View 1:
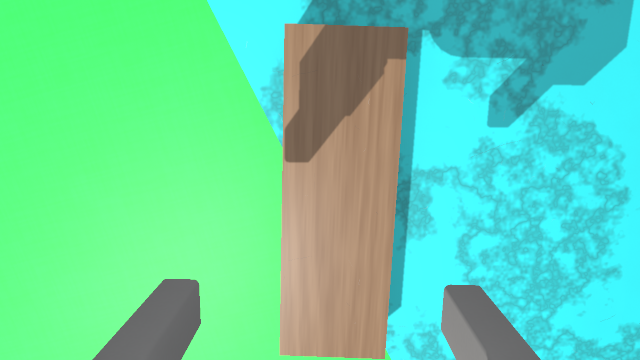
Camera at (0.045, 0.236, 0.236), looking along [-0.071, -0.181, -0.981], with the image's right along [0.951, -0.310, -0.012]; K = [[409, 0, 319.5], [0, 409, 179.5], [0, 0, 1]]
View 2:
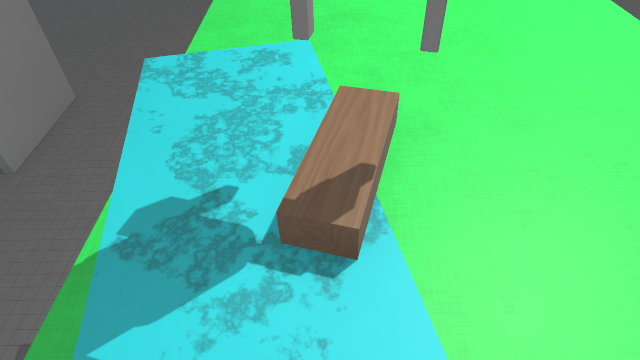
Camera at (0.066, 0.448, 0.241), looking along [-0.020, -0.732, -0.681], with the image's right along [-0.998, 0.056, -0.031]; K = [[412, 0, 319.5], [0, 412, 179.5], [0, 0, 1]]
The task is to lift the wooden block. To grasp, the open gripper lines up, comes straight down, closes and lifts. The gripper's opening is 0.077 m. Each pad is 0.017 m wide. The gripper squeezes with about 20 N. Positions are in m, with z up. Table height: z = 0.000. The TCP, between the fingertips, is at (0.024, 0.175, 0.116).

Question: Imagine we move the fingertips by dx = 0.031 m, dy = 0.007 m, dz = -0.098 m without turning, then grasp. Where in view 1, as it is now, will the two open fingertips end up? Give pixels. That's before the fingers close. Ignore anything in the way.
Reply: (302, 188) and (443, 190)

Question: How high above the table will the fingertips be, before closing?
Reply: 0.018 m

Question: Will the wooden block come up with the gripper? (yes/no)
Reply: no

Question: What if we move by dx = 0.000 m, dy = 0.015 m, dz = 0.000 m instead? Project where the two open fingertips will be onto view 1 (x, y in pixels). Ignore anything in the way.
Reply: (182, 260) and (429, 265)
